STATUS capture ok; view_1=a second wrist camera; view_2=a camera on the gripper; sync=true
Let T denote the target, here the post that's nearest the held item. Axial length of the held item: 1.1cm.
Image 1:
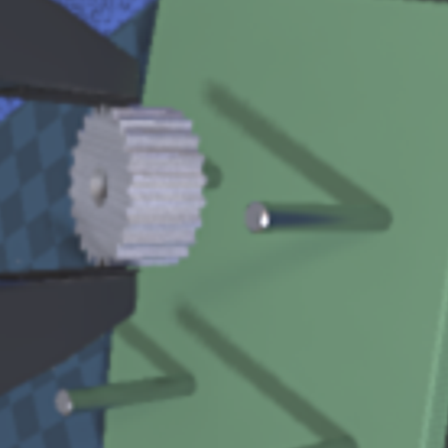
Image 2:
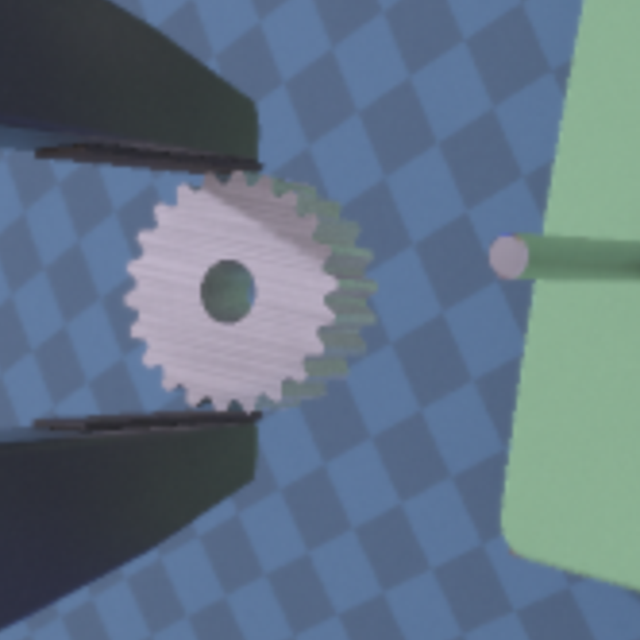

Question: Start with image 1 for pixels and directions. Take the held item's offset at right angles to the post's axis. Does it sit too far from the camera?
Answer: No.
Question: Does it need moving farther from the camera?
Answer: Yes.
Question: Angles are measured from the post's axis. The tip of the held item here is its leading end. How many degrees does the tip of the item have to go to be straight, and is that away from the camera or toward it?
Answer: 15°, away from the camera
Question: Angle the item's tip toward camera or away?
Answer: away
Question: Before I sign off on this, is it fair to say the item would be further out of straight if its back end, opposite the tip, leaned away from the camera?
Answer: Yes
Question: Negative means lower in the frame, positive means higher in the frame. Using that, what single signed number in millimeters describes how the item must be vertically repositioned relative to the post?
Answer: -5 mm
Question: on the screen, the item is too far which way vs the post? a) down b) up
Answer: b
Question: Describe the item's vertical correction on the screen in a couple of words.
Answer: Move it down
